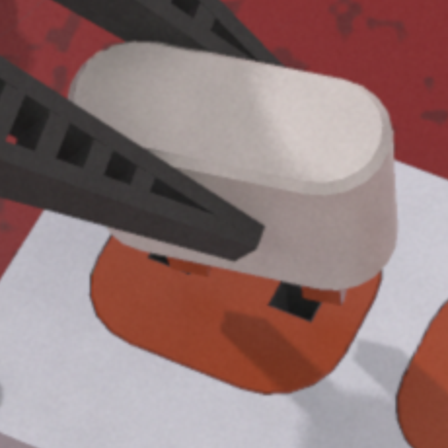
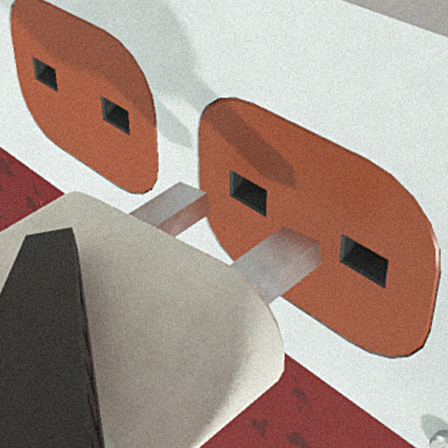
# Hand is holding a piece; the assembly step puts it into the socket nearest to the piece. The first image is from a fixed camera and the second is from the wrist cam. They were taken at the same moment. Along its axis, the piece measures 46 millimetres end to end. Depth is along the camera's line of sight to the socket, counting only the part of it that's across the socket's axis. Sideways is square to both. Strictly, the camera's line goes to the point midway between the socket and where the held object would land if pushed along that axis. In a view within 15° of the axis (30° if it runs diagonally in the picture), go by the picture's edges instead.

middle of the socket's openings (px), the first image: (236, 276)
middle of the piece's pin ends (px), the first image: (259, 278)
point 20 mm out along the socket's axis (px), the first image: (222, 210)
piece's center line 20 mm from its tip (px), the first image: (246, 211)
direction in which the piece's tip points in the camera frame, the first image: [0.01, 0.44, 0.90]
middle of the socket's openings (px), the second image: (302, 225)
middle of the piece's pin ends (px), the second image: (247, 217)
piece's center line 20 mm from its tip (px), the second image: (152, 283)
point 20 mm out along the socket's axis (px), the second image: (211, 291)
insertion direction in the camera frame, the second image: [0.78, -0.40, 0.48]
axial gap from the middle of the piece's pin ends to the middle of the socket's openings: 6.0 mm
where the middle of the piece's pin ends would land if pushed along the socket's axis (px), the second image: (273, 199)
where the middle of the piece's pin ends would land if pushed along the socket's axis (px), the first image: (263, 297)

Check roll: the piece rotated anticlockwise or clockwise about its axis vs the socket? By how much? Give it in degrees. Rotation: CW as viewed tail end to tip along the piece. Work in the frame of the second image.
10° anticlockwise

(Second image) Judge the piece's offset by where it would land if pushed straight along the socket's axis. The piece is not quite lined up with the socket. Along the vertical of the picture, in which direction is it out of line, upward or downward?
Upward

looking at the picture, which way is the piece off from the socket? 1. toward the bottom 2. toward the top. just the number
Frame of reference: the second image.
2

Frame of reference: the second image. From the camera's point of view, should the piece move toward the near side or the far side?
Toward the near side.

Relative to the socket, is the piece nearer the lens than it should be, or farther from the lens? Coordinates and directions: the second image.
Farther
